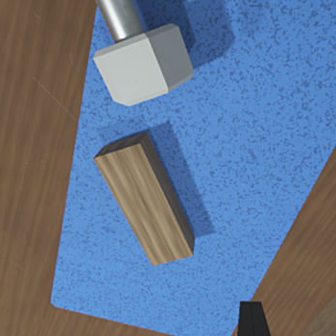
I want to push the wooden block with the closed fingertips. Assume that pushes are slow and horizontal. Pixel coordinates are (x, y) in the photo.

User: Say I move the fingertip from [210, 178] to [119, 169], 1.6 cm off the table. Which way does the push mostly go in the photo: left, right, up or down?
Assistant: left

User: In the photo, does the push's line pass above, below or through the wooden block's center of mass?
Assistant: Above it

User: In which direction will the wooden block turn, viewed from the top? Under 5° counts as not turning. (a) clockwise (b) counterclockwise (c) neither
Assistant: b
